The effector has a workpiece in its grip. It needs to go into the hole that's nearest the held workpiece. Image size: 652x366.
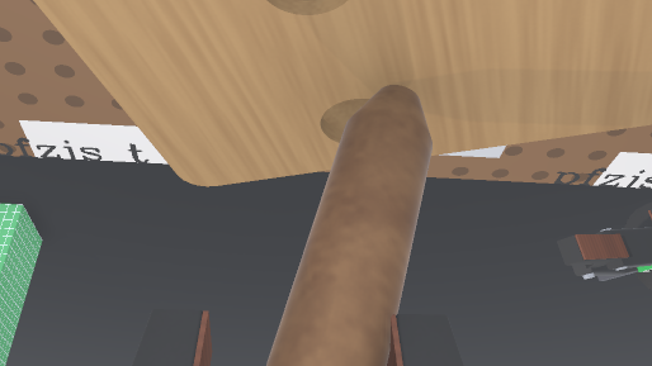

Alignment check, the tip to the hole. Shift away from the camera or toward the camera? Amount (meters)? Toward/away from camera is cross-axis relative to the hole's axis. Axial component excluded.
away, 0.0092 m
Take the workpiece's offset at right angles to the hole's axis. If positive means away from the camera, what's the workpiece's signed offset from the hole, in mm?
-9.2 mm
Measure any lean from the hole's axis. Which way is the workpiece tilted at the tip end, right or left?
Right
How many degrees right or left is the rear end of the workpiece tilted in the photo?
16° left.
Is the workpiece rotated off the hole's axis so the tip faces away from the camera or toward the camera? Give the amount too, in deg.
away, 4°
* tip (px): (398, 99)
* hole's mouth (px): (360, 123)
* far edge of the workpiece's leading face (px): (398, 113)
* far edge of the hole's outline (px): (363, 145)
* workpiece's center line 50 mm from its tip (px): (334, 336)
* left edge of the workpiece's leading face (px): (377, 96)
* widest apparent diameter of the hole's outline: 81 px
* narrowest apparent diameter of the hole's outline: 47 px
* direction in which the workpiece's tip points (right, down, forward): [0.30, -0.72, 0.62]
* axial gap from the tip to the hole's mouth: 0.0014 m
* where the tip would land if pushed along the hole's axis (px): (397, 94)
